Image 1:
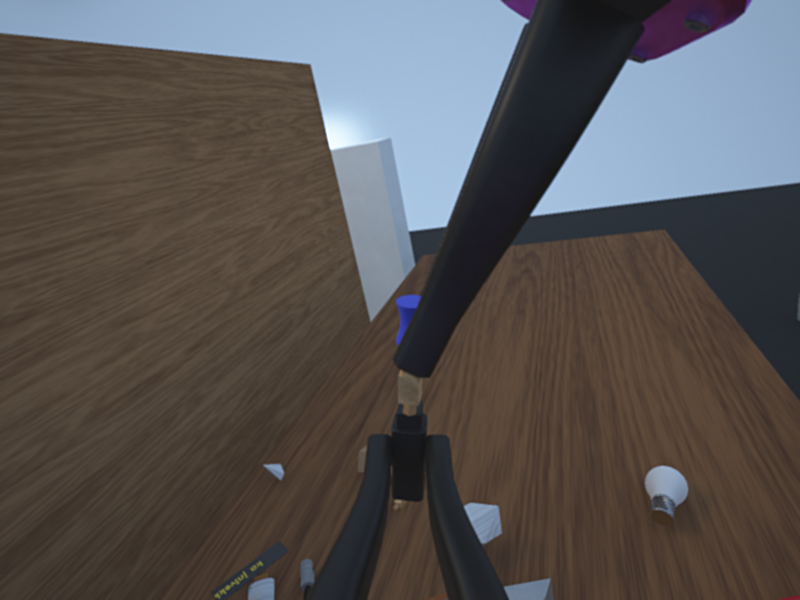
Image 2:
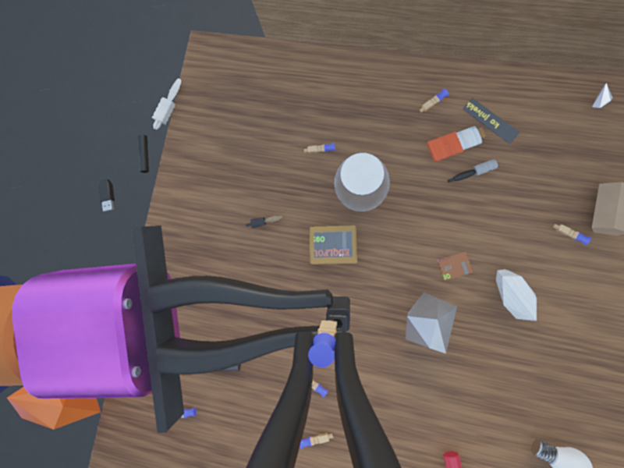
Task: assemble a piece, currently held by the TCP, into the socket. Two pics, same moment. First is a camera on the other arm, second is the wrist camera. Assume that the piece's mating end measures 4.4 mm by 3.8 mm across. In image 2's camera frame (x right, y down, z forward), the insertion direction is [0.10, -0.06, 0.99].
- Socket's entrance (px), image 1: (410, 406)
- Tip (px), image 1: (409, 412)
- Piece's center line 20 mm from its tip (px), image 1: (410, 354)
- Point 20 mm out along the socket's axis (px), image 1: (411, 348)
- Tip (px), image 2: (329, 324)
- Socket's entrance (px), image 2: (337, 323)
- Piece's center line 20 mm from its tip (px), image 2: (325, 339)
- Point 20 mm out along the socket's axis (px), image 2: (336, 338)
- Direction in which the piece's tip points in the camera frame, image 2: [0.13, -0.07, 0.99]
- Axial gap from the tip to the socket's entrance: 0.2 mm
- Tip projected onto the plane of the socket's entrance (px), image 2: (329, 324)
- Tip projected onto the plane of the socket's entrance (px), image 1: (409, 412)
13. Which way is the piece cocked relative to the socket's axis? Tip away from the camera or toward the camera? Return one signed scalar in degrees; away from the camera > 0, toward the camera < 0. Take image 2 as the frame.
0
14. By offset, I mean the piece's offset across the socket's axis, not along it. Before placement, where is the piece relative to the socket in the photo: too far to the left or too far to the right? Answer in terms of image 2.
It's too far to the left.
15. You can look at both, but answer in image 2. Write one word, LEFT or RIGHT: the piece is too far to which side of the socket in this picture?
LEFT
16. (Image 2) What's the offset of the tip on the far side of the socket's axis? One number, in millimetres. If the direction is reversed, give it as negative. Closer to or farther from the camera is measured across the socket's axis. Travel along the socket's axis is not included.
+0.8
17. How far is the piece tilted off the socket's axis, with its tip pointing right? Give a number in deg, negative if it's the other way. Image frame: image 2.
+2
